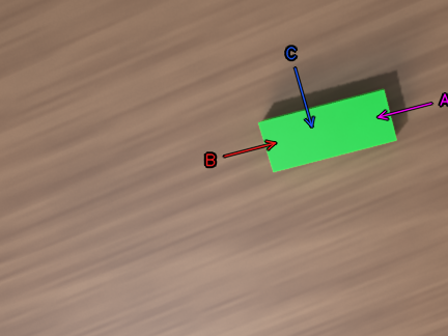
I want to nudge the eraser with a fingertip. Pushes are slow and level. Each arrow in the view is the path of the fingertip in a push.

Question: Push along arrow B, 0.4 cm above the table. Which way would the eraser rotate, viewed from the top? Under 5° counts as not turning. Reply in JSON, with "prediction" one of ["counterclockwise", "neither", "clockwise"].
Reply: {"prediction": "neither"}
